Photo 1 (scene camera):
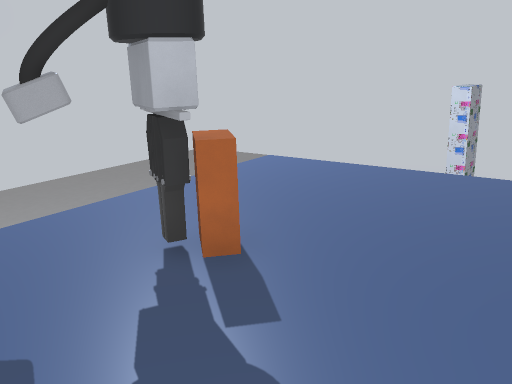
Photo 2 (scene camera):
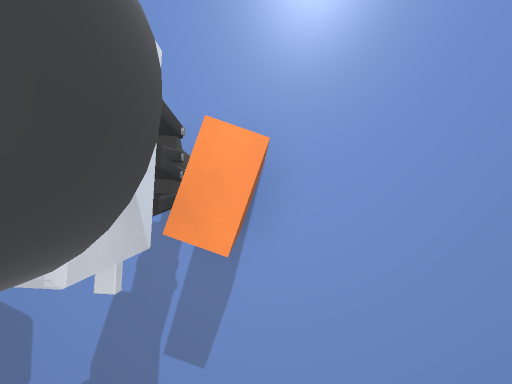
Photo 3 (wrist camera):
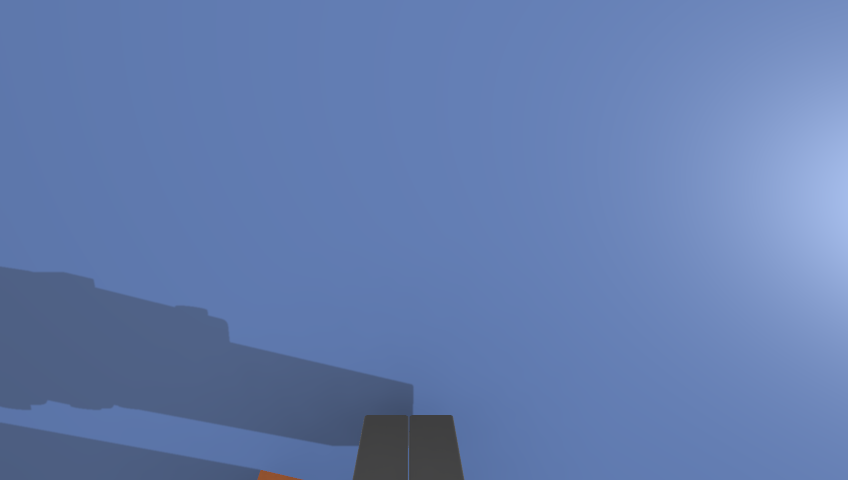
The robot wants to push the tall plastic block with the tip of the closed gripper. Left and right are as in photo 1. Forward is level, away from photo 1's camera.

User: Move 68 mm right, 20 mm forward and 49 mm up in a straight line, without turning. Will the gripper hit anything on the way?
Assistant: Yes
